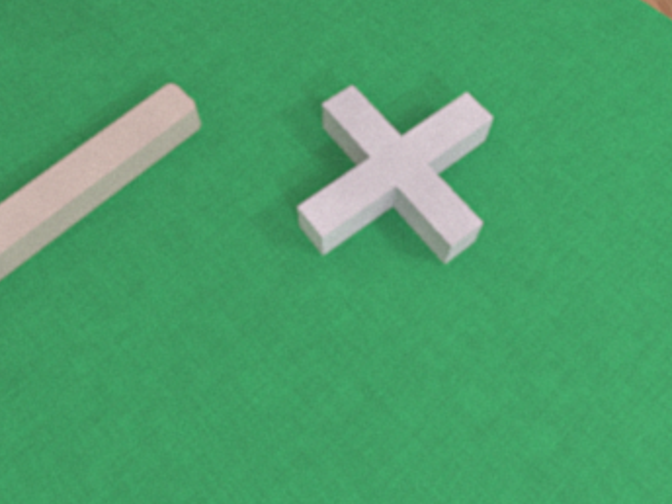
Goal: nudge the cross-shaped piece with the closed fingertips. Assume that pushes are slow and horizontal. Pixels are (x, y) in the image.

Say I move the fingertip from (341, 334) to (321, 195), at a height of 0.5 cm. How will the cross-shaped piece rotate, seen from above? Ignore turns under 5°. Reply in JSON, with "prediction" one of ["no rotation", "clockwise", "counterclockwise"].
{"prediction": "clockwise"}
